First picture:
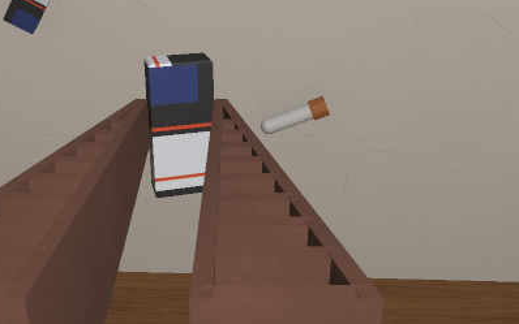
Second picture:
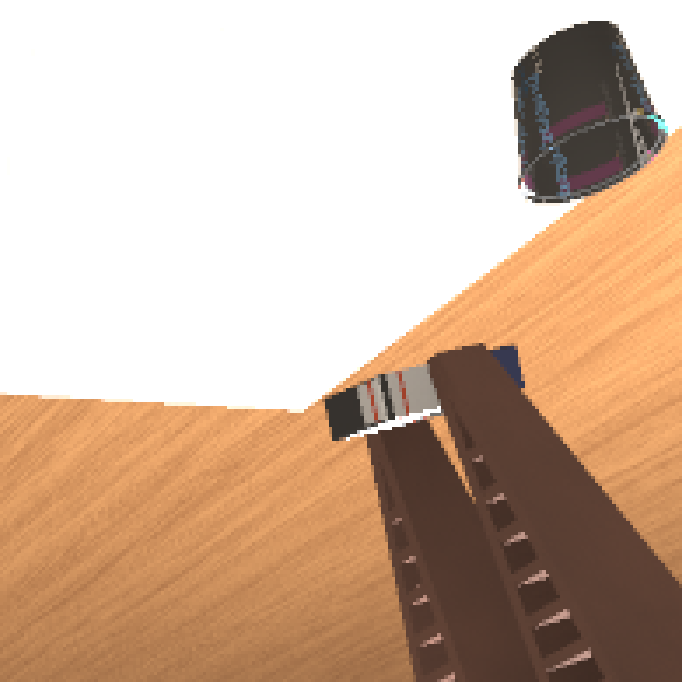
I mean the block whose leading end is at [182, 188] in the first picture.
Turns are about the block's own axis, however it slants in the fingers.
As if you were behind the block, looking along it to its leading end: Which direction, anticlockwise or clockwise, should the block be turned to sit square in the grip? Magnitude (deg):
15 degrees clockwise

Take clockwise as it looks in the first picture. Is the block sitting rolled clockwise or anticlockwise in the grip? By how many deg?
15 degrees anticlockwise

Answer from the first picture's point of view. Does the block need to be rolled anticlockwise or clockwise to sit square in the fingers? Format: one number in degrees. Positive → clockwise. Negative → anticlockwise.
+15

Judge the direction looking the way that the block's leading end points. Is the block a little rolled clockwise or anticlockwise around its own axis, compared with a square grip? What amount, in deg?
15 degrees anticlockwise

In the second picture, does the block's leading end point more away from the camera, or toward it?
toward
